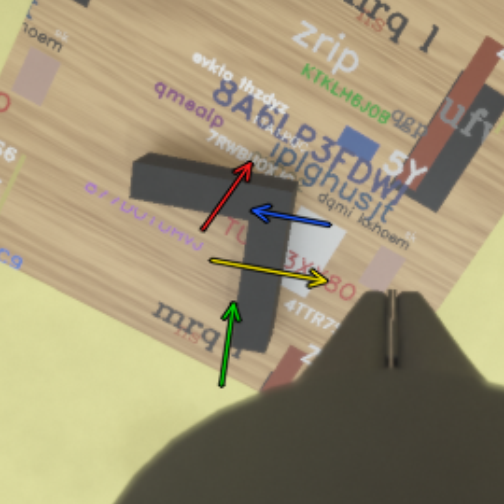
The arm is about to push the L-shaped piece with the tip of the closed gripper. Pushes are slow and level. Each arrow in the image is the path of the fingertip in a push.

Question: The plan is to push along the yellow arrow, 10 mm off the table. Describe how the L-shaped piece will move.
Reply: It slides, and turns counterclockwise by about 30° (seen from above).
